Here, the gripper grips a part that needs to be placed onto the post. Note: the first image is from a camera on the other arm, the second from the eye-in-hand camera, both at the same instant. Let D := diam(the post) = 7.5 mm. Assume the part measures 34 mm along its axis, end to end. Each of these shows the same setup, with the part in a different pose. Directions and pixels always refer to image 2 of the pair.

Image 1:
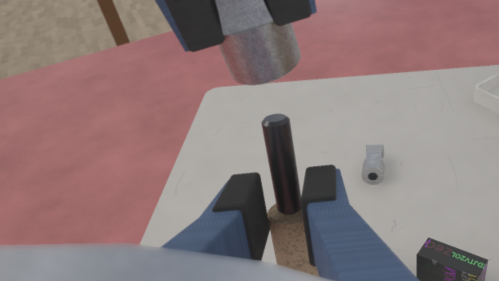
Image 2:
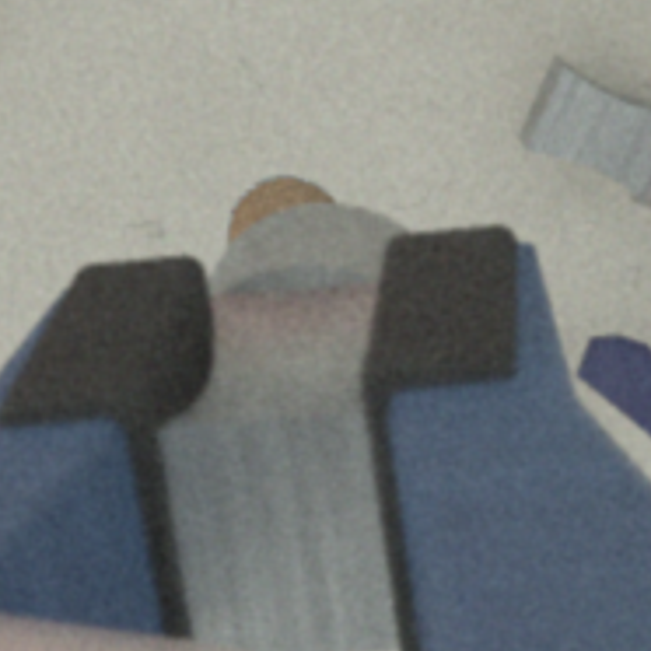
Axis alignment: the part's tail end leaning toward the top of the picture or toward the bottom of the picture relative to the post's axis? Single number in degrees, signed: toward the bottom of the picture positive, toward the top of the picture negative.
15
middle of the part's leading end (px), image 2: (331, 323)

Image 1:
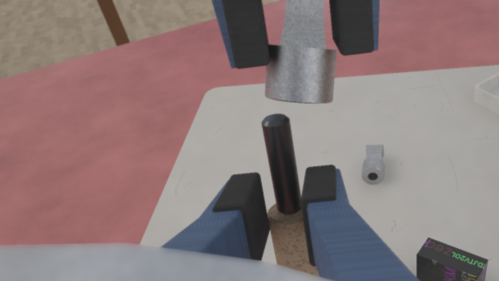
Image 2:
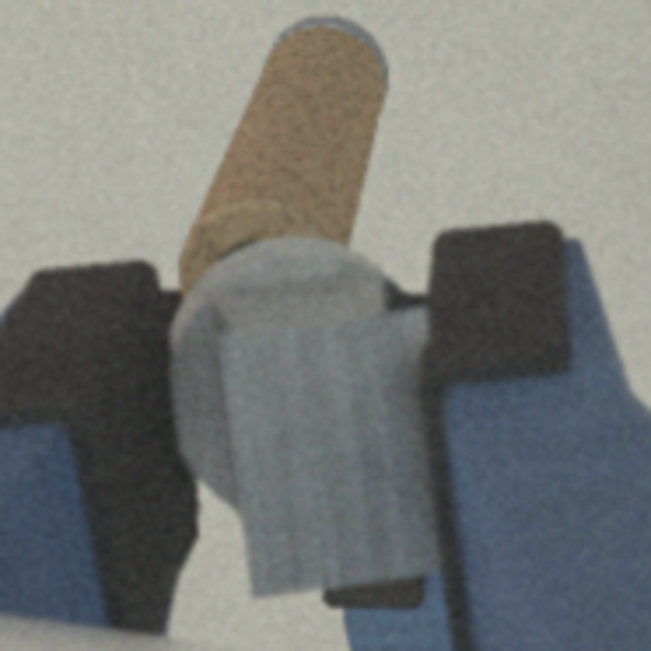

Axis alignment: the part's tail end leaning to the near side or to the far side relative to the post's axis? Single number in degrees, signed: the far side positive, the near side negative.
-16
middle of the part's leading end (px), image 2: (296, 363)

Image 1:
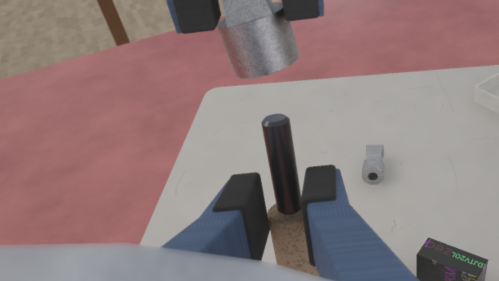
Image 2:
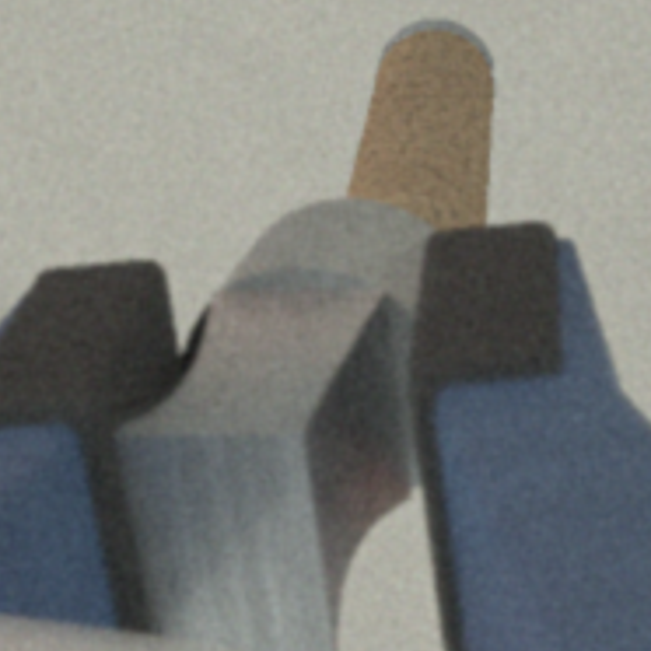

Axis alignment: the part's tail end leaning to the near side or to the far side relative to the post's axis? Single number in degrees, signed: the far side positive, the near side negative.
4
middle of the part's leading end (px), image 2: (360, 317)

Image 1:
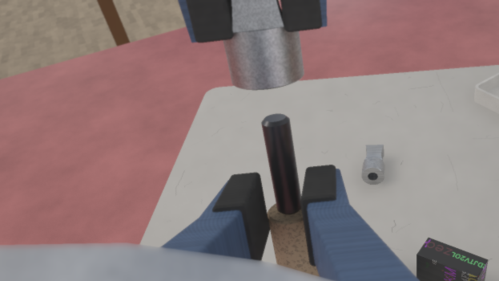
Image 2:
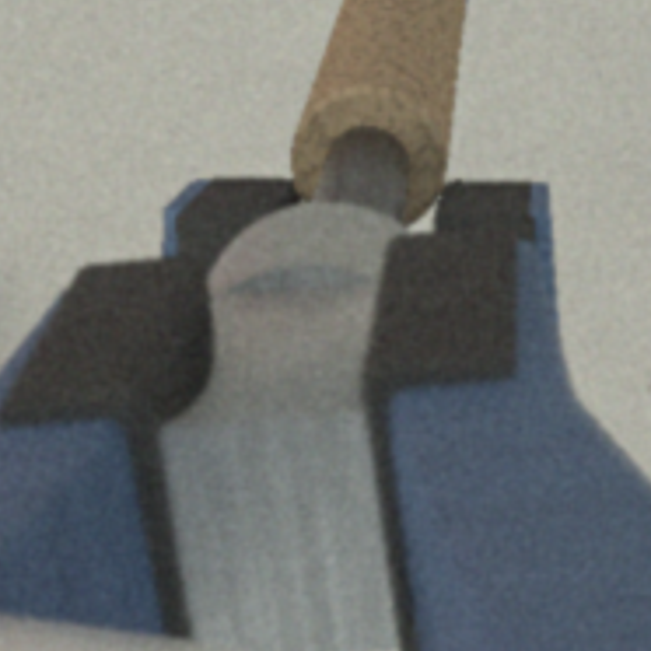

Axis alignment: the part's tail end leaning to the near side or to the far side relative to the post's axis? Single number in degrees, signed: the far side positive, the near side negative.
0
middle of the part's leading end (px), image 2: (331, 323)

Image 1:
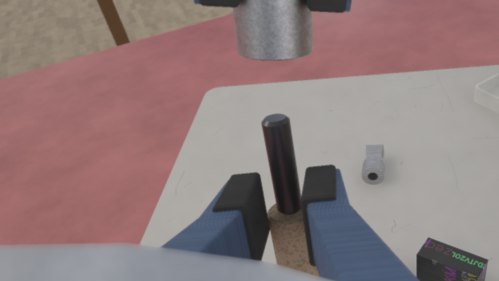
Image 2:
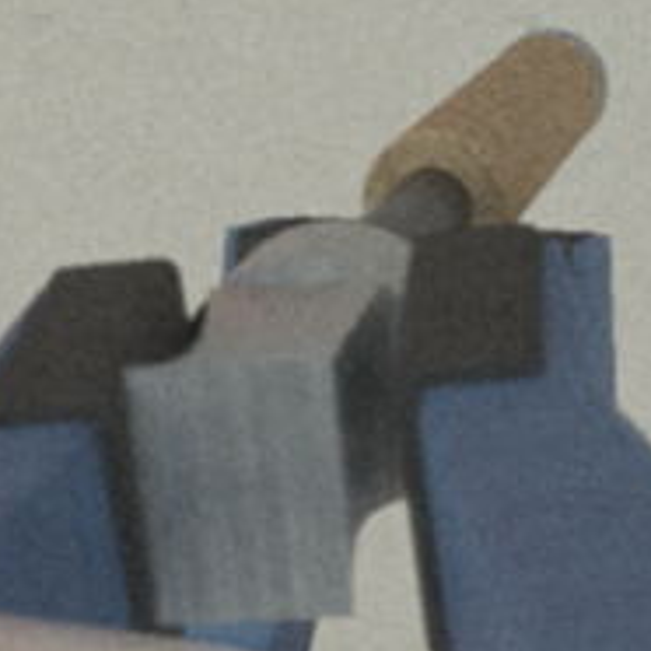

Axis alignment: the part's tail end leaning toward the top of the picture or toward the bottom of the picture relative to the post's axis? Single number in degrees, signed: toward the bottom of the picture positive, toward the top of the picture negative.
-2
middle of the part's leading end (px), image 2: (341, 345)
